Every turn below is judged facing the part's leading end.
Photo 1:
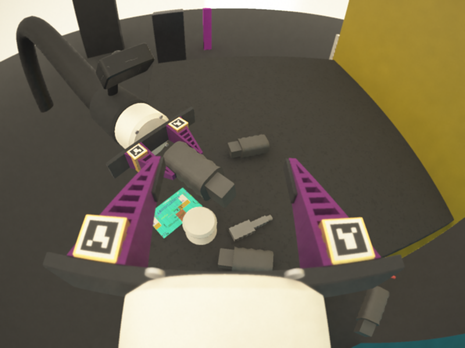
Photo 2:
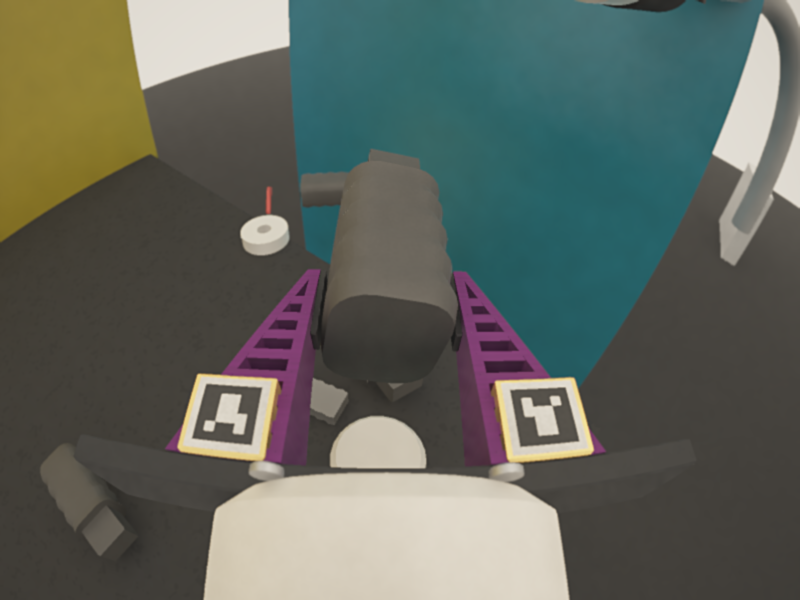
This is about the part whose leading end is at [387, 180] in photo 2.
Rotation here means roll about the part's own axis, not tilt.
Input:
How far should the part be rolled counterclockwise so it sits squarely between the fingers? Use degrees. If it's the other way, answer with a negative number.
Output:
-12
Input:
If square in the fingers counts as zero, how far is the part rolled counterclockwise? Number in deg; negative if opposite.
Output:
12
